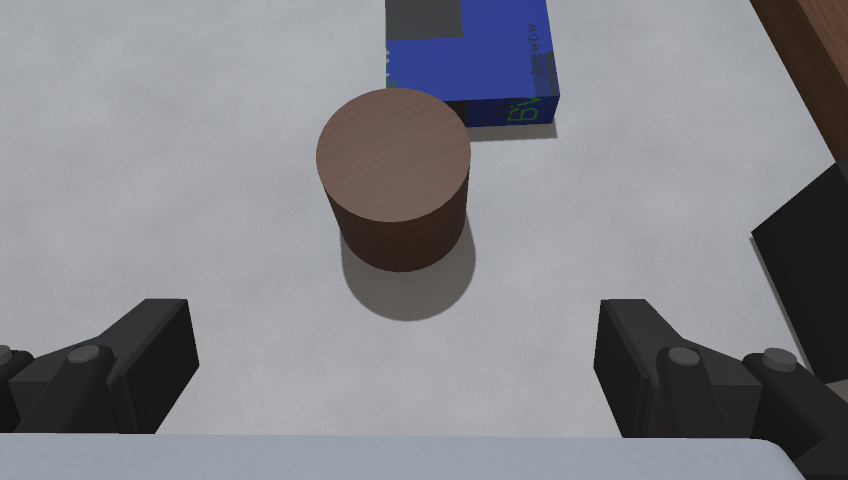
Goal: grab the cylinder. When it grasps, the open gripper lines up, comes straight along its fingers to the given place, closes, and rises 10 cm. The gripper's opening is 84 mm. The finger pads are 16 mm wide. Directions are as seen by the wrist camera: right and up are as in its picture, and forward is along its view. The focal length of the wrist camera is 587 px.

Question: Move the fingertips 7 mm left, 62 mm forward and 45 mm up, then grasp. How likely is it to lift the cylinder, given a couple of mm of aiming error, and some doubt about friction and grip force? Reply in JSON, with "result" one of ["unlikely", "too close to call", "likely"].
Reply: {"result": "too close to call"}
